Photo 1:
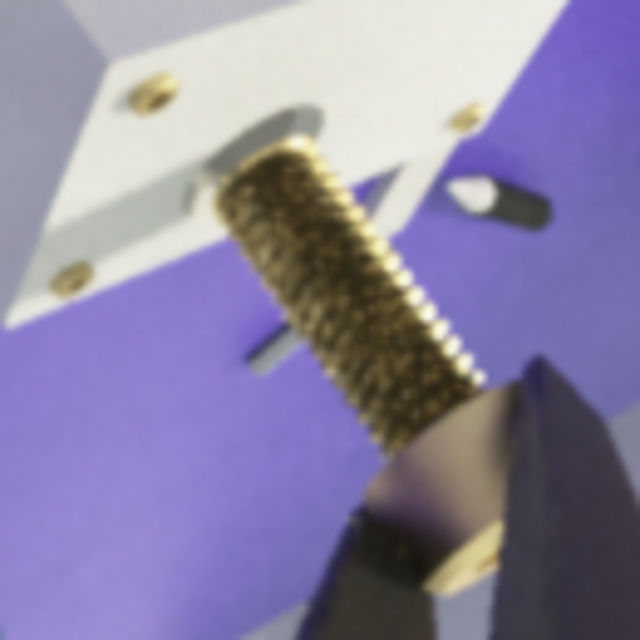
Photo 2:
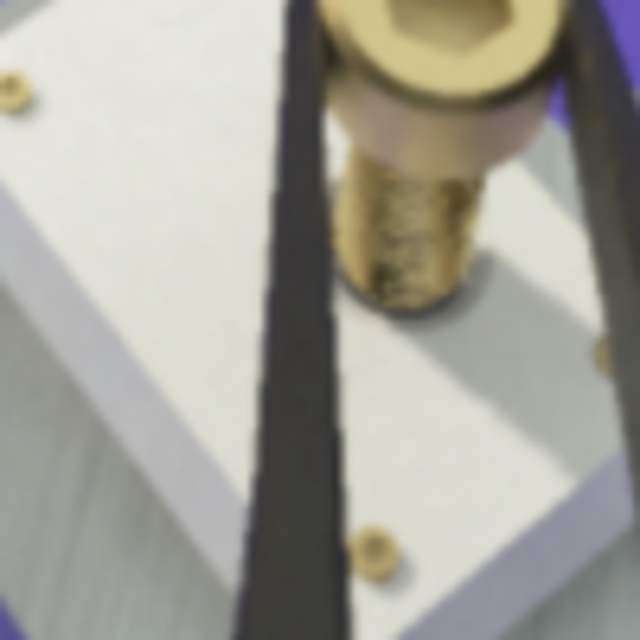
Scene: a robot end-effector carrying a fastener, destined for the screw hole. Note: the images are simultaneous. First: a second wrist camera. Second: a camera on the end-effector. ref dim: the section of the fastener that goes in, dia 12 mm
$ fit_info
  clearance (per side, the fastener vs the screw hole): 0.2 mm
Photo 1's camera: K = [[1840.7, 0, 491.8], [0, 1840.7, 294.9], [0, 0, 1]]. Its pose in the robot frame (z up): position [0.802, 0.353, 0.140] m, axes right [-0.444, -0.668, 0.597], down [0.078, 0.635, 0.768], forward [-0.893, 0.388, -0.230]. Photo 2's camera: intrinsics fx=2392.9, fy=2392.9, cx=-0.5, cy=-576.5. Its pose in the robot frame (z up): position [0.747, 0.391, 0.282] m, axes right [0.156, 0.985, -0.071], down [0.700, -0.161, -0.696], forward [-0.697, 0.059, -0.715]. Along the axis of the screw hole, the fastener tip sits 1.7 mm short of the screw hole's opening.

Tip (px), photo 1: (261, 174)
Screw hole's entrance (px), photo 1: (254, 162)
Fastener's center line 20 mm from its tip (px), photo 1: (380, 344)
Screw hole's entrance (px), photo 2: (400, 243)
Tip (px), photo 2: (402, 245)
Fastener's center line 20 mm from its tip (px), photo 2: (422, 135)
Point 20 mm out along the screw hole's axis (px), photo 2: (412, 134)
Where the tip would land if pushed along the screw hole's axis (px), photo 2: (401, 254)
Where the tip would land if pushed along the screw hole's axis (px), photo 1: (250, 160)
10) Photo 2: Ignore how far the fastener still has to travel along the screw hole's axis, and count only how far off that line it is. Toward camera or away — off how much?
0.9 mm toward the camera.
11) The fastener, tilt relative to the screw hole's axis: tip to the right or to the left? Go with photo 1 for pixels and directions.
Right
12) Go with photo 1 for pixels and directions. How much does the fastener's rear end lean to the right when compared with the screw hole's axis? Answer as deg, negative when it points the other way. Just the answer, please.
-2
